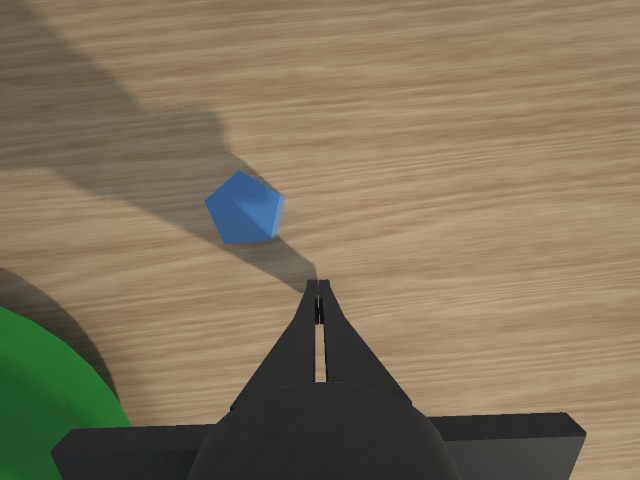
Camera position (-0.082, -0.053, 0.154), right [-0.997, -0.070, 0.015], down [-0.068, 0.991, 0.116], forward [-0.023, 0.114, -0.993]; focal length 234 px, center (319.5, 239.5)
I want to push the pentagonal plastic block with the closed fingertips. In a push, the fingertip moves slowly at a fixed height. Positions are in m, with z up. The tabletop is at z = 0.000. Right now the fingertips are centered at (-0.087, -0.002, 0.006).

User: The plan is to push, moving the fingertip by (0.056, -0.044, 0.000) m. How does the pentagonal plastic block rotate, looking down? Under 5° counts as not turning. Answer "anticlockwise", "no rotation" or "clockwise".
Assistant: clockwise
